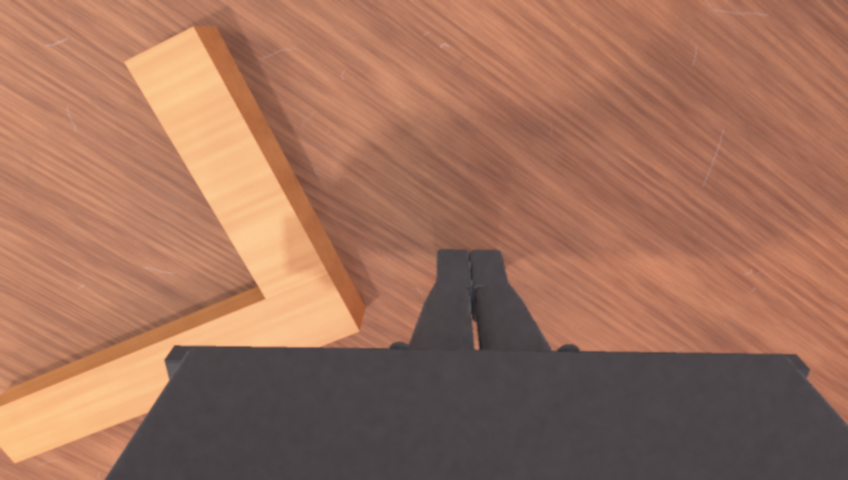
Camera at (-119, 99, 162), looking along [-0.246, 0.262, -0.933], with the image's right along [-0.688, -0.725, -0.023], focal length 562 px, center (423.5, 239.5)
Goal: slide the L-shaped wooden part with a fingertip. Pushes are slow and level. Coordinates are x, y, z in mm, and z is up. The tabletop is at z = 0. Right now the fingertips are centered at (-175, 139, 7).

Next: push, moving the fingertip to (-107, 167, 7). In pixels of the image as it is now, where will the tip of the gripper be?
(231, 166)

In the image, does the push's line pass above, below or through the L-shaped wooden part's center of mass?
Above it

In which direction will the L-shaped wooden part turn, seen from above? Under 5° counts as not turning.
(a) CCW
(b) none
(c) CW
a
